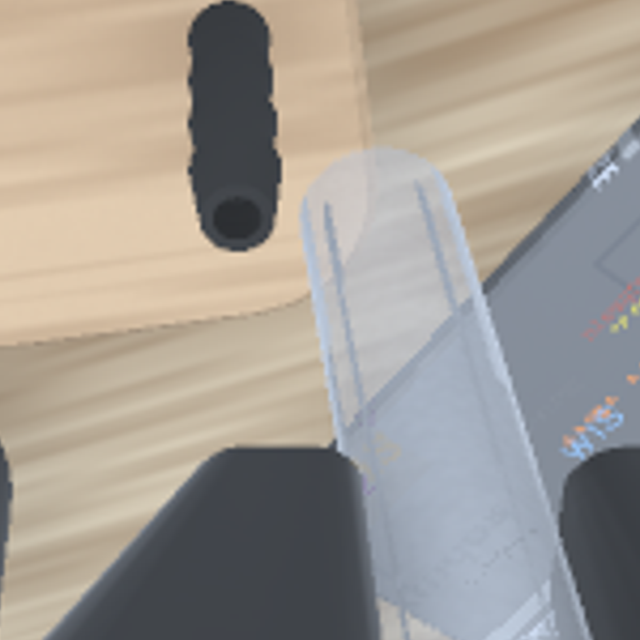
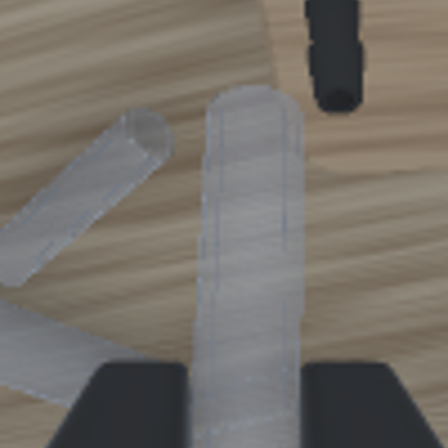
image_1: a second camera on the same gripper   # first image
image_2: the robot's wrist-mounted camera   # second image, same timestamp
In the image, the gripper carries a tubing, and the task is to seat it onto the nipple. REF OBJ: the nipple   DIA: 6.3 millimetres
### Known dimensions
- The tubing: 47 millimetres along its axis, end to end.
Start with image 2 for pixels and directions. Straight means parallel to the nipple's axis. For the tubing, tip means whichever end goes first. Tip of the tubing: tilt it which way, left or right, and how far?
2° to the left

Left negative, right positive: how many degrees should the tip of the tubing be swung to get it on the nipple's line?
-2°

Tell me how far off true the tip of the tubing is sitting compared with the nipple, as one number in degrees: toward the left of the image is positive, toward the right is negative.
-2°

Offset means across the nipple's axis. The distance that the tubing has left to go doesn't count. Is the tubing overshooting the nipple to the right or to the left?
left

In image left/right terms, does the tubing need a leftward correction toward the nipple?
No
